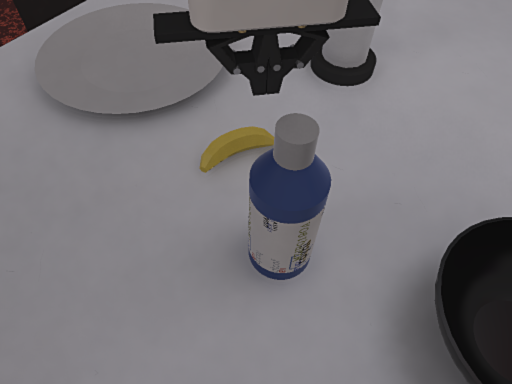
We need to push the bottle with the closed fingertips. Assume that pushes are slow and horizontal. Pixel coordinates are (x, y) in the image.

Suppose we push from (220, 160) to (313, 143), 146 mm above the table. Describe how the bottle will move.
It starts to tip over.
